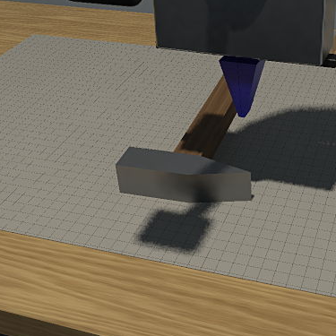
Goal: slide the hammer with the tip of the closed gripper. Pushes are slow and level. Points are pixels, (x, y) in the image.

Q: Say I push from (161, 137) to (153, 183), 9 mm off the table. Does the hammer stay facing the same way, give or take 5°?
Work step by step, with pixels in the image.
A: In the image, it goes mostly down.
The center of mass is at (177, 170). Projected to the push's height, it's at (178, 174).
The push's line passes left of the center of mass.
Pushing down, left of the center of mass, turns it counterclockwise.
Answer: No.
